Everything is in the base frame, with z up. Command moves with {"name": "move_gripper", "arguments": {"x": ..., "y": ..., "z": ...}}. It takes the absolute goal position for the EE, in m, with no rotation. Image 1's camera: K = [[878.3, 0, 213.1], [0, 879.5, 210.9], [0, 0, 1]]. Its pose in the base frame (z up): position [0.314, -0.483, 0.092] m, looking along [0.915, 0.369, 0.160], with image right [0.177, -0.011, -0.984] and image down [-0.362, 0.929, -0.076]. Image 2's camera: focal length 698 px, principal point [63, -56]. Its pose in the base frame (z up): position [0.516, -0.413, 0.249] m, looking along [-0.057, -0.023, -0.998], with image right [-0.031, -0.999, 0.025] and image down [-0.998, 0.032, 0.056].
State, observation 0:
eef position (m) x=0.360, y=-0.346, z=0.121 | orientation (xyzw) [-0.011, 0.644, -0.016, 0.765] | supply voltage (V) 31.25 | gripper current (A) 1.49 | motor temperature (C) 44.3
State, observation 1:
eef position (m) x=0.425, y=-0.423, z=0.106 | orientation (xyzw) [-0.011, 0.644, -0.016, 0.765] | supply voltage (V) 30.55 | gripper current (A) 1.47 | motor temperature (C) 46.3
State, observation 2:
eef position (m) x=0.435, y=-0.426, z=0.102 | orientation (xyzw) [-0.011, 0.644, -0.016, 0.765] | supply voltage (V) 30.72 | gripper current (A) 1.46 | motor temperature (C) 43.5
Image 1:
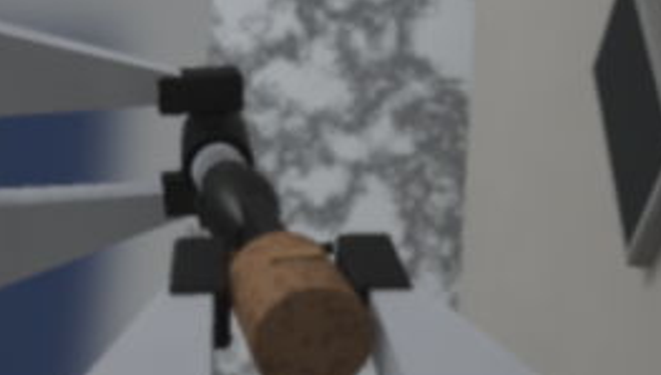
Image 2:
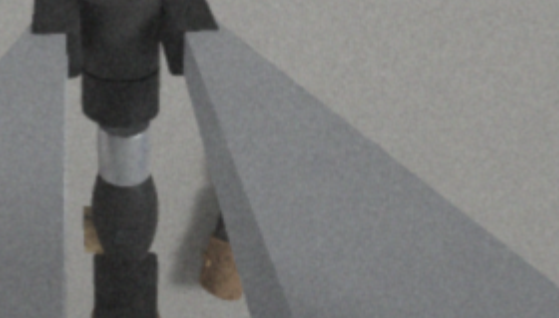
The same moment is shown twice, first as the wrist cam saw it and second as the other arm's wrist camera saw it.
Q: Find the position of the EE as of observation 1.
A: x=0.425, y=-0.423, z=0.106

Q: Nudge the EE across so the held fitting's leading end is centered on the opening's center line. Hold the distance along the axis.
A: {"name": "move_gripper", "arguments": {"x": 0.435, "y": -0.425, "z": 0.102}}
